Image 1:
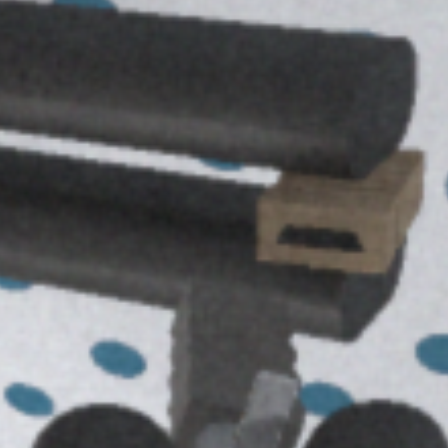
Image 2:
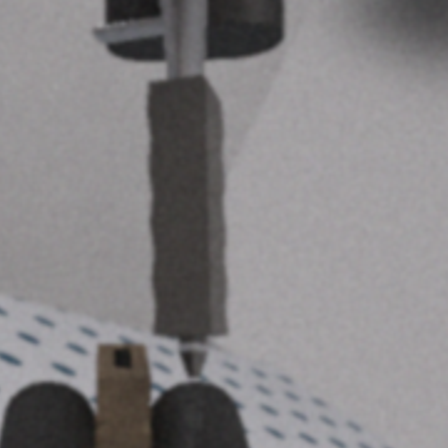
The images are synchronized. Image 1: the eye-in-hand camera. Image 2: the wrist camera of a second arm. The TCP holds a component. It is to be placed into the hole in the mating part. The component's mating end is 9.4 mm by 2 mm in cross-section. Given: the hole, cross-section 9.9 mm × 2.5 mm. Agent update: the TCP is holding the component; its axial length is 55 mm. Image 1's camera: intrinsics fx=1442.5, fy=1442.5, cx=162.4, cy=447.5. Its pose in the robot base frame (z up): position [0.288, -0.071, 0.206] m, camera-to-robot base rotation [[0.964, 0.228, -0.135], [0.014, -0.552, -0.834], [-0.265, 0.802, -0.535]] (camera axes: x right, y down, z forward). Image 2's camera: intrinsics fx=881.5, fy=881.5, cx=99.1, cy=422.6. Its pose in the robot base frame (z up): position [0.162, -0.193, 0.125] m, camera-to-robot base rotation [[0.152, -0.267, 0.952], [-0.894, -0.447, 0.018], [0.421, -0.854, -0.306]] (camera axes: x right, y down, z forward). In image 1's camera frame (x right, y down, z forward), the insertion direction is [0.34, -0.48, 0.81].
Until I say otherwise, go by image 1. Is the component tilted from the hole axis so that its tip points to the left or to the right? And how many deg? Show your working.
Tip at (228, 300)
30 mm back along its center line: (235, 419)
If it were straight, that would be at (136, 421)
The difference has a component of 94.7 px to the right
At about 9.89 px/mm, that's 94.7 / 9.89 = 9.6 mm
Its rear end leans asin(9.6 / 30) = 19° that way, so its tip points to the left
So: 19° left
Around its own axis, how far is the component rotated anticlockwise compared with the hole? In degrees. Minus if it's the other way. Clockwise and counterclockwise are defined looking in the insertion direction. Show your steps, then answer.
Across its tip, its midline runs from (212, 296) to (244, 305)
Matched to the hole, that would run from (212, 300) to (245, 300)
So it's rolled about 17° clockwise
So: -17
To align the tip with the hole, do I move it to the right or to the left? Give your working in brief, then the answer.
Tip at (228, 300), hole at (320, 238)
Gap along the axis ≈ 0.6 mm
Pushed straight in, it lands at (230, 298)
Its miss has a component of 87.4 px to the left
Scale that way ≈ 8.65 px/mm
Offset = 87.4 / 8.65 = 10.1 mm
So: right
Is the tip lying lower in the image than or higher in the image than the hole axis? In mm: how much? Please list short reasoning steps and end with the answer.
Tip at (228, 300), hole at (320, 238)
Gap along the axis ≈ 0.6 mm
Pushed straight in, it lands at (230, 298)
Its miss has a component of 72.2 px toward the bottom of the picture
Scale that way ≈ 8.23 px/mm
Offset = 72.2 / 8.23 = 8.8 mm
So: 8.8 mm lower
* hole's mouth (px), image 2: (122, 357)
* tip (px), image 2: (193, 378)
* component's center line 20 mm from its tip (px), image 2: (189, 214)
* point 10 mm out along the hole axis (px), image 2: (123, 284)
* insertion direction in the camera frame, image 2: [0.00, 0.93, 0.37]
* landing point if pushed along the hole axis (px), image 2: (193, 383)
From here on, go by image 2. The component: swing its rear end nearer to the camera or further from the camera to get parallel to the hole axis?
nearer
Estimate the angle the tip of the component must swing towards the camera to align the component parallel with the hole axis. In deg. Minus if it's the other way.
-19
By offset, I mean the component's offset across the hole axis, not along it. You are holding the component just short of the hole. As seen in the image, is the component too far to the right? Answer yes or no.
Yes
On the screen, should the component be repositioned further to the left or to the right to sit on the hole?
It should be repositioned further to the left.
